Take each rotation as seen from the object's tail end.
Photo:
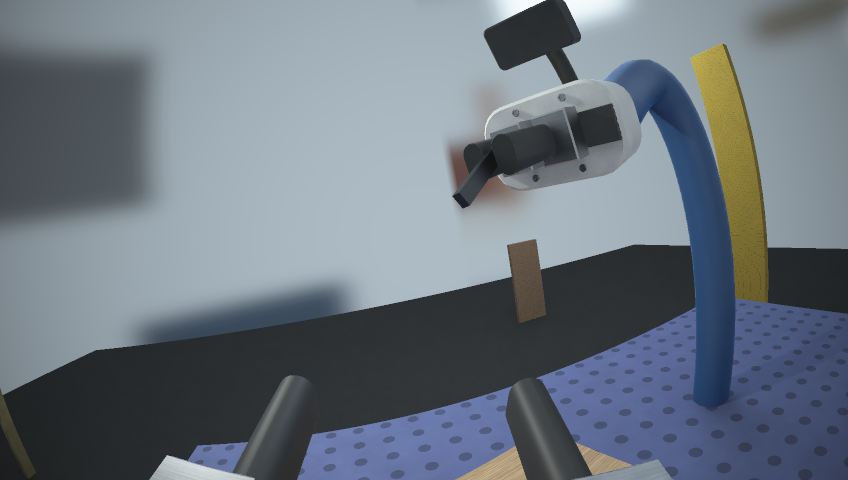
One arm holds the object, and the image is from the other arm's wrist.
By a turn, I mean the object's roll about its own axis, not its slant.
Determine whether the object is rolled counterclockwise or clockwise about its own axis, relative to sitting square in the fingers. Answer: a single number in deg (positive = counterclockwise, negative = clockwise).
-11
